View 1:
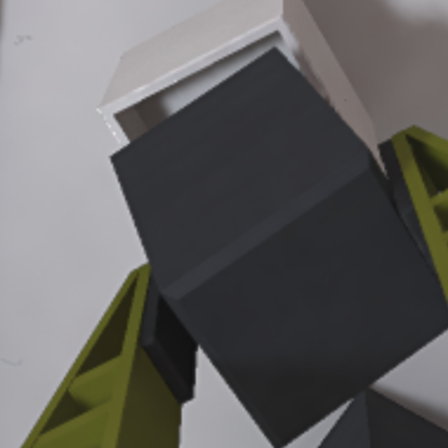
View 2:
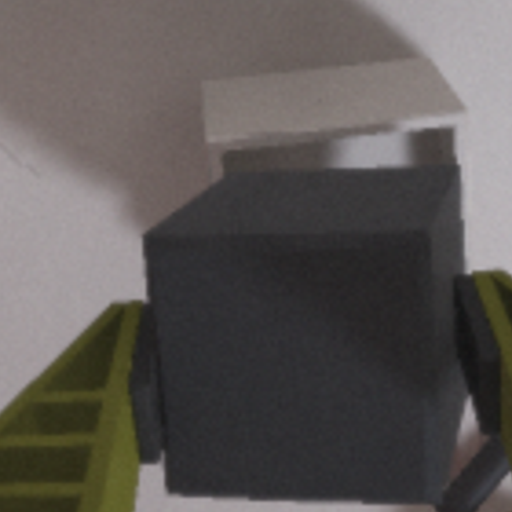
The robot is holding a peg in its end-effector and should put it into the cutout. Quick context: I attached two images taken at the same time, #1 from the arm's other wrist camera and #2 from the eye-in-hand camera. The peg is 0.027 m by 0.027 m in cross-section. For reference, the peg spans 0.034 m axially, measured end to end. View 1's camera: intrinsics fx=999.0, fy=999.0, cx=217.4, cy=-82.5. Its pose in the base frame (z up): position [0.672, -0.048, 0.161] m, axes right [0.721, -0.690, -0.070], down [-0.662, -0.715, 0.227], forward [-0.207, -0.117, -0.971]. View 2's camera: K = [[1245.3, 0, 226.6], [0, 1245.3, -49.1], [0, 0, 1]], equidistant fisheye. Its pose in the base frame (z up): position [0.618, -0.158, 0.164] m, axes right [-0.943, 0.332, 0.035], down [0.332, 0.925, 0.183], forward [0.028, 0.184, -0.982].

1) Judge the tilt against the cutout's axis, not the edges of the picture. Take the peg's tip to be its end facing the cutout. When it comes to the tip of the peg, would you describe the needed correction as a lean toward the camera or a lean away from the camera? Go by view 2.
Toward

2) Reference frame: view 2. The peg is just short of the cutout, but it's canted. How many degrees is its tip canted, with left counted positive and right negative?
-14°

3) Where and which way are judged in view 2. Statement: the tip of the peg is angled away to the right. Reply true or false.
true
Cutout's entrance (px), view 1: [241, 150]
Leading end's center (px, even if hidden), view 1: [237, 168]
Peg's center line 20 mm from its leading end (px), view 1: [284, 244]
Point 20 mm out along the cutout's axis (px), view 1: [234, 220]
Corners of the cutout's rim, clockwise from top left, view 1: [112, 114], [278, 29], [370, 187], [206, 265]
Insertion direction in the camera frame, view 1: [0.07, -0.23, 0.97]
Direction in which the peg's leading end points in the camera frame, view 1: [-0.27, -0.23, 0.93]
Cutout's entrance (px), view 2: [346, 246]
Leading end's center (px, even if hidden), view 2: [352, 278]
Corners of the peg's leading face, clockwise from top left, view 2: [243, 179], [451, 172], [460, 374], [258, 375]
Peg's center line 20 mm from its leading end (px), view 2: [318, 331]
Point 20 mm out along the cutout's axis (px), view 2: [369, 320]
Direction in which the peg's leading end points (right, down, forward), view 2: [0.27, -0.02, 0.96]
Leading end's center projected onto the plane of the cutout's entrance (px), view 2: [344, 253]
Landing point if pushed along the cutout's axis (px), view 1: [240, 145]

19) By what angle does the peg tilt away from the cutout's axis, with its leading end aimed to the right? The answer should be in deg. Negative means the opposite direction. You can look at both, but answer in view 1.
-20

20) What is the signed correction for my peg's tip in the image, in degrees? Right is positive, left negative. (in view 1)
20°
